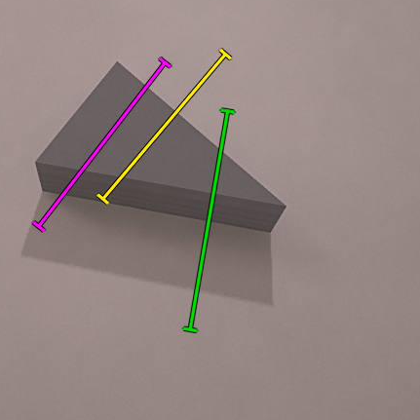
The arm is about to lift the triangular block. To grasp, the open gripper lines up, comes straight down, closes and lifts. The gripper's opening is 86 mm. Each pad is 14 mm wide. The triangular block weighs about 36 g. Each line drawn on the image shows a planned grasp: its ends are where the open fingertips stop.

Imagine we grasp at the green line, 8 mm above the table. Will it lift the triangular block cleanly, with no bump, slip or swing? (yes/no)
yes
